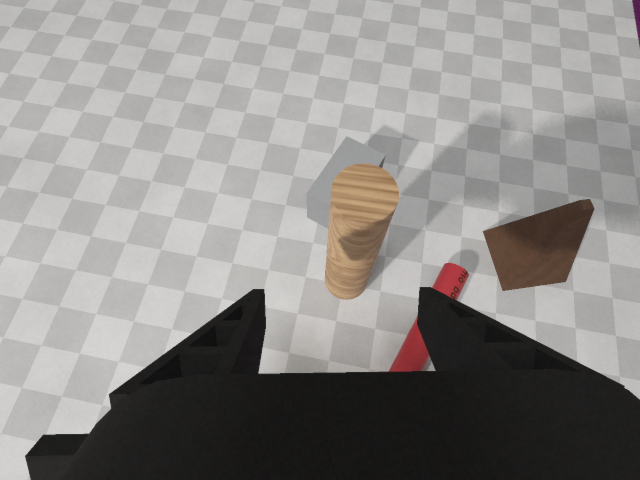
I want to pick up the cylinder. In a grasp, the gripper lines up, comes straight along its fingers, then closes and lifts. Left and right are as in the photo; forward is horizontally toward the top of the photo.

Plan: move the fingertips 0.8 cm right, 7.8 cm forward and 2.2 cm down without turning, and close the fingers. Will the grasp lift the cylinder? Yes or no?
Yes

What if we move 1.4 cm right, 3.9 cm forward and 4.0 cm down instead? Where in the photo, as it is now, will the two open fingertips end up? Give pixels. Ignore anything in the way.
(309, 248) and (421, 247)

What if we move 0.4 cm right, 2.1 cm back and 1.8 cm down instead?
(278, 379) and (423, 376)

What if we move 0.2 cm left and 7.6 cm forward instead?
(270, 126) and (395, 126)

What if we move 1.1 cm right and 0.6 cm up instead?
(296, 303) and (454, 301)

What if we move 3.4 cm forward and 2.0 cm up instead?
(264, 189) and (422, 188)

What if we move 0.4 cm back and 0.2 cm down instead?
(265, 319) and (418, 317)

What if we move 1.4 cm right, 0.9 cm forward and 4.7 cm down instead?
(308, 315) and (423, 313)
